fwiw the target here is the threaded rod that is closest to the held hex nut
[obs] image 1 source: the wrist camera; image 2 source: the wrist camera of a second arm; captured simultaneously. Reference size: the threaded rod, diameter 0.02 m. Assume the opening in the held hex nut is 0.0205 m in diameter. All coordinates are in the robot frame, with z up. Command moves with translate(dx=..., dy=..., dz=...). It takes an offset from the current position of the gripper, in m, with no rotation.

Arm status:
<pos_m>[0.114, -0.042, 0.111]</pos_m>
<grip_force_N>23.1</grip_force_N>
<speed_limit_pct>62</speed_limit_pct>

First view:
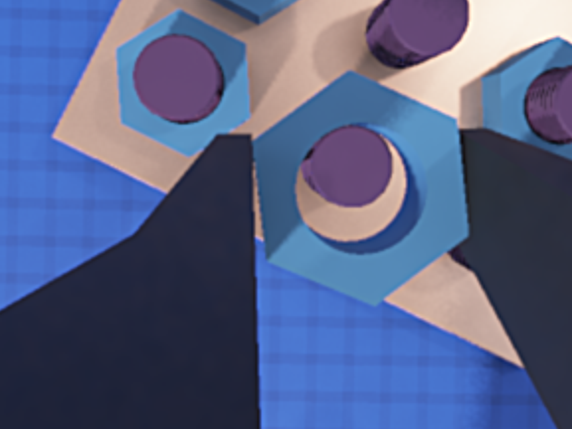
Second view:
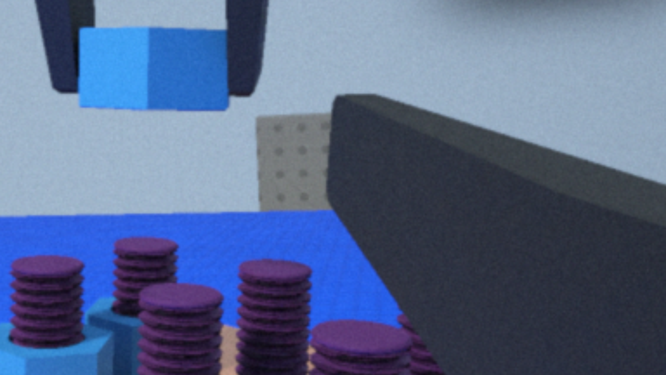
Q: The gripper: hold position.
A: translate(dx=0.000, dy=0.000, dz=0.000)
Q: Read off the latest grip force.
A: 23.1 N
